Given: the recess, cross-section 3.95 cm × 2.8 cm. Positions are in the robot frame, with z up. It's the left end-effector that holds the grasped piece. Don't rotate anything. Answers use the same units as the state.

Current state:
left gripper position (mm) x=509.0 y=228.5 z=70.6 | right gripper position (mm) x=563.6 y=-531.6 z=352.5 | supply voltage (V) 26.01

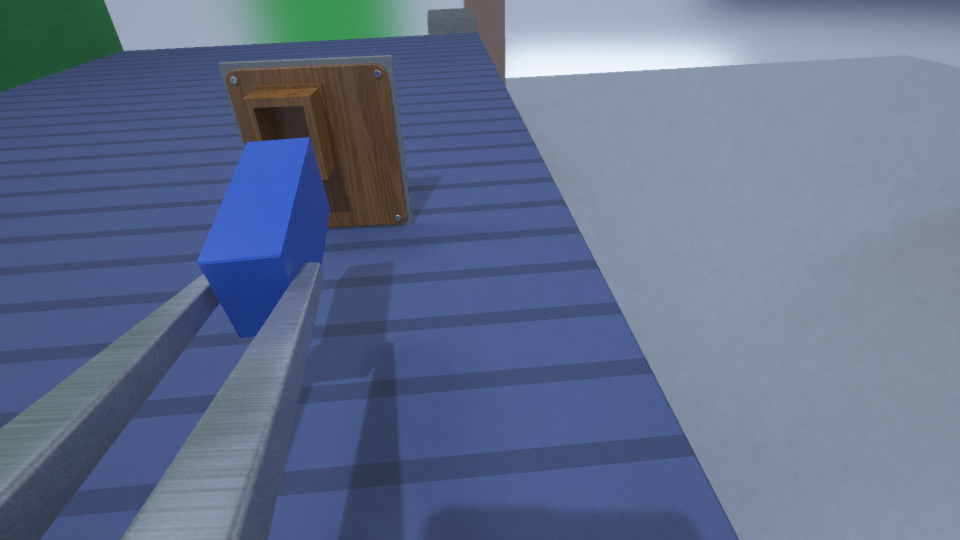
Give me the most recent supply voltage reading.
26.01 V
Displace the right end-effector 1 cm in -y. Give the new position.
x=563.6 y=-541.6 z=352.5
